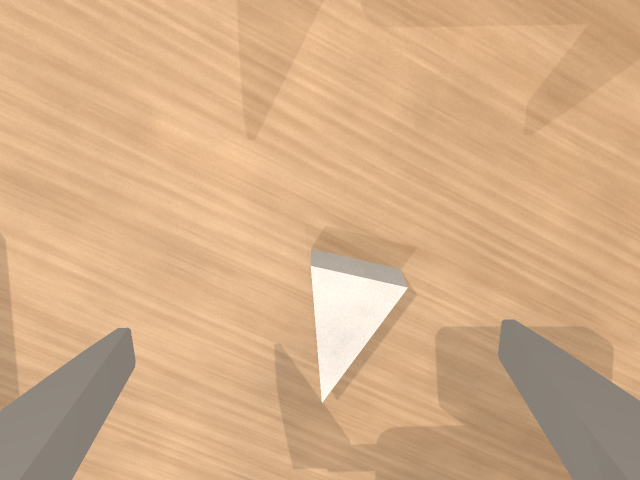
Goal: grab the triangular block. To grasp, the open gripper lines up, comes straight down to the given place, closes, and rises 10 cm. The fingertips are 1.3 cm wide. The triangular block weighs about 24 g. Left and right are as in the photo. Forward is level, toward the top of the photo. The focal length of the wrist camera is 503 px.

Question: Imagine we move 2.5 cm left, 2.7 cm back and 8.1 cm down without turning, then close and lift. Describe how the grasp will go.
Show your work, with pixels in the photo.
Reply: Open fingertips: (146, 301) and (374, 296)
Their height above the table: 0.6 cm
Way in: a finger hits the triangular block at (382, 300).
Answer: A finger hits the triangular block on the way in.

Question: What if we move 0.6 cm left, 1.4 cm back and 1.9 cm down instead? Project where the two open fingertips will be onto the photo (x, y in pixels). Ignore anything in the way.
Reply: (140, 353) and (457, 346)

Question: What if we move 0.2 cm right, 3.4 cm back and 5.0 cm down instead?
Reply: (190, 354) and (449, 348)

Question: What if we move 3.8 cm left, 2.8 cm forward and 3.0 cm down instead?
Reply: (32, 219) and (357, 212)

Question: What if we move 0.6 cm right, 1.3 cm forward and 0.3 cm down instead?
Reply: (155, 298) and (524, 291)

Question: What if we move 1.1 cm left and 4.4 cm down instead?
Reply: (144, 281) and (427, 275)

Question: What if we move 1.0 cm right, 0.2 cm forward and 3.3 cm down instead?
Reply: (196, 288) and (496, 282)

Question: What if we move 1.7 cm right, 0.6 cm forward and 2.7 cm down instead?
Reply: (212, 284) and (526, 277)
